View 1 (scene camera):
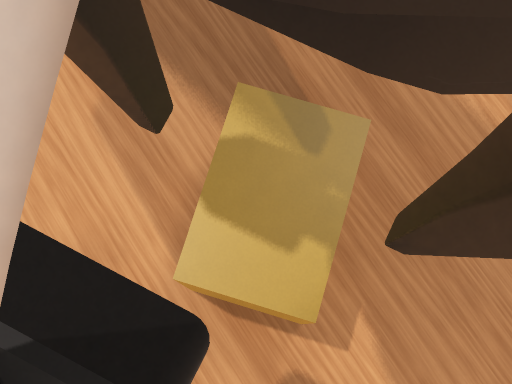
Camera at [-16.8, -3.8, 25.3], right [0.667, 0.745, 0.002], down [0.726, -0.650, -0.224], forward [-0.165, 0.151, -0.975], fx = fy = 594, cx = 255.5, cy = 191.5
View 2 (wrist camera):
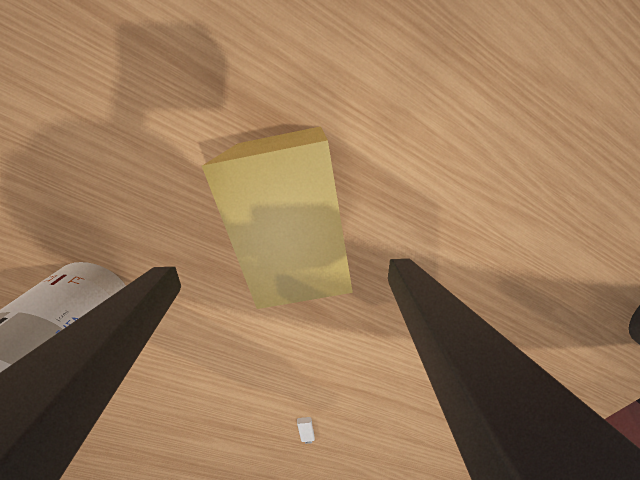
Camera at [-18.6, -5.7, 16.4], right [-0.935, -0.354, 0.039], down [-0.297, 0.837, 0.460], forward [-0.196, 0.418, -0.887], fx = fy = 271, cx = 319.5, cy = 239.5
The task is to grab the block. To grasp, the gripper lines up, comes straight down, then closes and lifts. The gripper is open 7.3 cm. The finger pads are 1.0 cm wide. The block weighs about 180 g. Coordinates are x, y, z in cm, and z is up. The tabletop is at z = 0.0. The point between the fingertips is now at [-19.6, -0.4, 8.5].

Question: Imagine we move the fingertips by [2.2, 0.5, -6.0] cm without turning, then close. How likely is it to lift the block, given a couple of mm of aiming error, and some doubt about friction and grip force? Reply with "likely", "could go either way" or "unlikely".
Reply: unlikely

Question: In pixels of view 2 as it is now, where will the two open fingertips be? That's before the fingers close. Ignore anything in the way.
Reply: [181, 207] and [318, 203]
